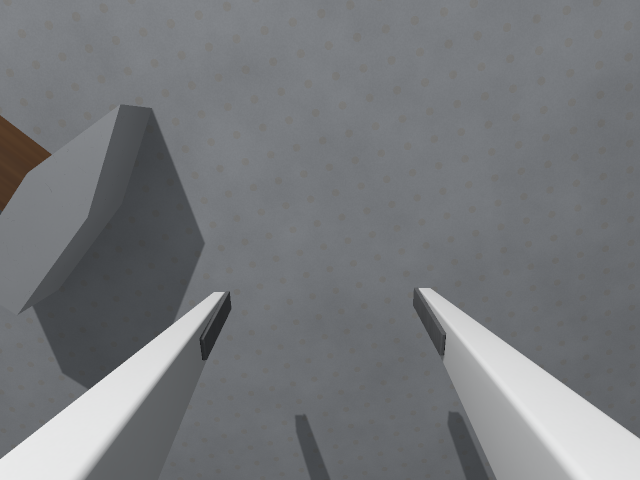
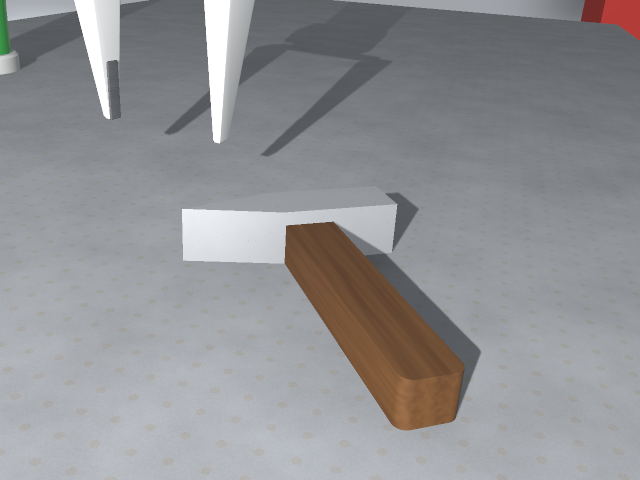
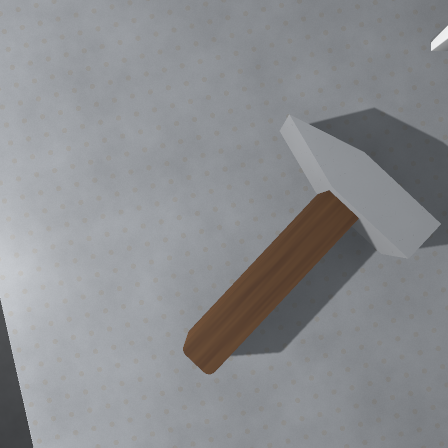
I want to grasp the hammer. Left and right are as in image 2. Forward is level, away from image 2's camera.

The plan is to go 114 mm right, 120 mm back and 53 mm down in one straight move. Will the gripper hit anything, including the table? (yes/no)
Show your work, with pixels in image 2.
Path of the gripper's tip: [164, 129] to [325, 287]
Height above the table: 42 mm to -11 mm
After 75 mm, a finger hits the hammer at [292, 191].
Answer: yes
